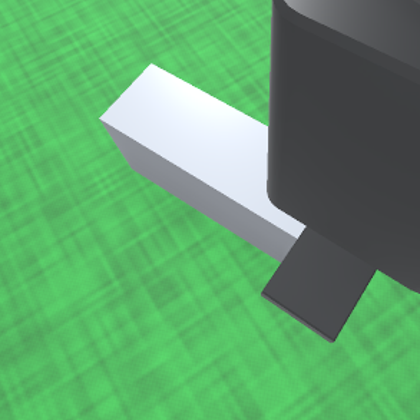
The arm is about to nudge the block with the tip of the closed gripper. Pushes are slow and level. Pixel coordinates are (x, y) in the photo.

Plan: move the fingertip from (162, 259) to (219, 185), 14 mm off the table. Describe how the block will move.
It slides along with almost no turn.

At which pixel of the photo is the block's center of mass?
(222, 168)

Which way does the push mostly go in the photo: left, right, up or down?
up
